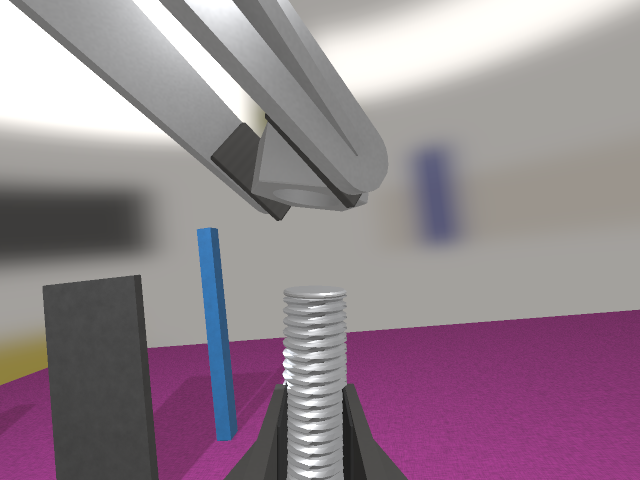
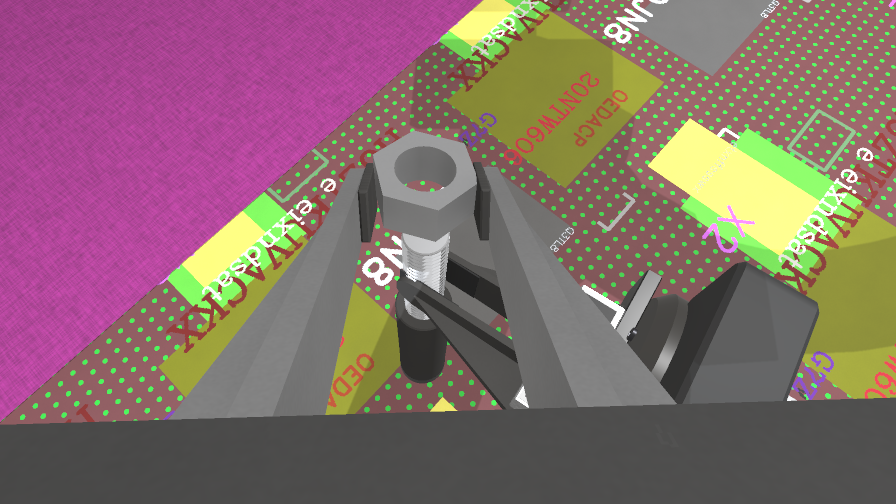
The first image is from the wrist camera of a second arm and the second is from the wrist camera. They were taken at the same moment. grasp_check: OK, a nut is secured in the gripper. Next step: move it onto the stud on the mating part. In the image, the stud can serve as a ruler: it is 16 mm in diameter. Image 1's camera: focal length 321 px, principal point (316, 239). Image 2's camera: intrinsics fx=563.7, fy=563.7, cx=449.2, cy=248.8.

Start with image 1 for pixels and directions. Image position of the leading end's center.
(306, 198)
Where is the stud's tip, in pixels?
(314, 289)
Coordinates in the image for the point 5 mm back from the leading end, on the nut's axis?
(309, 178)
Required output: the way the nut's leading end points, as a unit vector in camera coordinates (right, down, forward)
[-0.14, 0.99, -0.08]
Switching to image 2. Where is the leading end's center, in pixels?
(423, 201)
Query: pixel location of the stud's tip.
(425, 233)
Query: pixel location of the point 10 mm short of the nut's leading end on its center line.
(424, 177)
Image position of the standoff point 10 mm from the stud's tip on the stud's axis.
(425, 217)
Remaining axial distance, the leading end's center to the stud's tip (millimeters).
22 mm
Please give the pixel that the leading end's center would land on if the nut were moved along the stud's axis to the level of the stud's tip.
(422, 238)
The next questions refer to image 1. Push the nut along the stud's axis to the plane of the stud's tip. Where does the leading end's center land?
(306, 289)
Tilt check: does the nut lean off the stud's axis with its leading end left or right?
Left
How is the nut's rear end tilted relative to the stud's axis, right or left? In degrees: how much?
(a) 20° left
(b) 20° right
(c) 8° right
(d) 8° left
c
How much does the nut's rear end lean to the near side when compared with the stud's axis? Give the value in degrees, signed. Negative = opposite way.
-3
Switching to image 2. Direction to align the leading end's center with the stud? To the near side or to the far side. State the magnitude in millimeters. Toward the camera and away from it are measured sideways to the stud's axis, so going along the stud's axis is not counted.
2 mm to the far side
